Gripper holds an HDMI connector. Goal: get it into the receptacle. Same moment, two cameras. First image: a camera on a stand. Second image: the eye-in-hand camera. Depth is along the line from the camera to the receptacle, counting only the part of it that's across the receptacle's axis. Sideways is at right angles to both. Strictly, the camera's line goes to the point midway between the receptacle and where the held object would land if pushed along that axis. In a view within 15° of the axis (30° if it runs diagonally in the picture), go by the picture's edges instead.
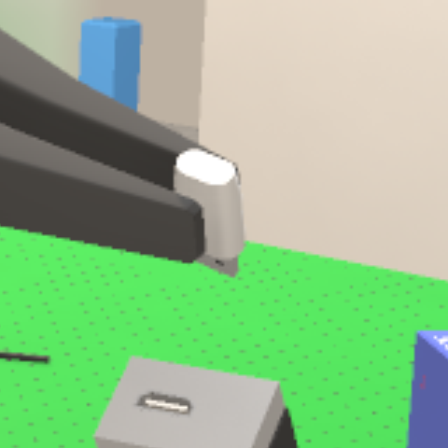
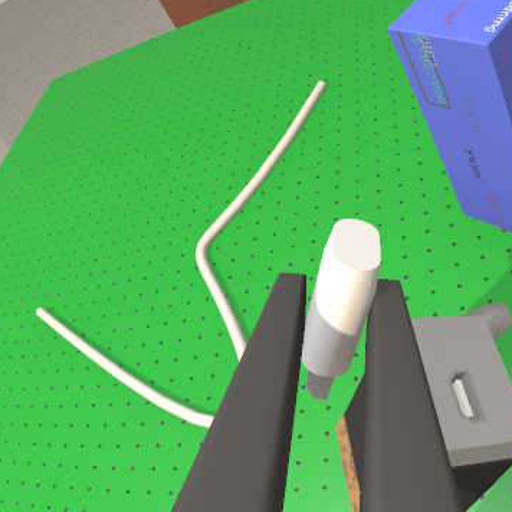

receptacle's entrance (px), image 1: x=165, y=403
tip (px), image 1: x=215, y=263
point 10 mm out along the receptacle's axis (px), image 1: x=158, y=378
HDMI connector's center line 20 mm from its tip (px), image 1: x=209, y=212
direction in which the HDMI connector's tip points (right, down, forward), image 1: [0.19, 0.65, 0.73]
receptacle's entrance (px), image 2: x=465, y=396
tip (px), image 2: x=317, y=374
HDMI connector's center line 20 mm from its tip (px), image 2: x=337, y=309
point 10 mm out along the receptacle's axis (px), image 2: x=481, y=373
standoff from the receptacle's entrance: 11 mm
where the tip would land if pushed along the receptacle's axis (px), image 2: x=307, y=399
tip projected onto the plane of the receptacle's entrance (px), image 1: x=222, y=289
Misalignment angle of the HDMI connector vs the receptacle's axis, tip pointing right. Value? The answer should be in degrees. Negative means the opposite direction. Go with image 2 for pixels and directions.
4
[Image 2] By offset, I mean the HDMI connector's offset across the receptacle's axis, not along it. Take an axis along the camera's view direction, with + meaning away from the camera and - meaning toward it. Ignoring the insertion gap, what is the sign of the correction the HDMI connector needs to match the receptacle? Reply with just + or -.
+
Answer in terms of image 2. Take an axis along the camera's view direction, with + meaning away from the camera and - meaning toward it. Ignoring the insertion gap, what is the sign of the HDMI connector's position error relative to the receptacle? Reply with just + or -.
-
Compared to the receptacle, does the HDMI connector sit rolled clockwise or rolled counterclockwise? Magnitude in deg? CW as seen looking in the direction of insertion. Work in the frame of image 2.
13° clockwise
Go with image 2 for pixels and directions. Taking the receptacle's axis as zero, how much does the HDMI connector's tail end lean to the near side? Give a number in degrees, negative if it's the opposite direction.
-5
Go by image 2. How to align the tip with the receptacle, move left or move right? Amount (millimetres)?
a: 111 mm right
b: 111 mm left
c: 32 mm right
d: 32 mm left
c
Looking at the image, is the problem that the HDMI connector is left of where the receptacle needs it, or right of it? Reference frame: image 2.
It's left of it.
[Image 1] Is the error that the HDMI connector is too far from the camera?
Yes
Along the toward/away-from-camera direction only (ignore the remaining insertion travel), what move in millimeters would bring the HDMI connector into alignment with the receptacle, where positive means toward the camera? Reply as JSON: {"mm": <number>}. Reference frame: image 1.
{"mm": 33}
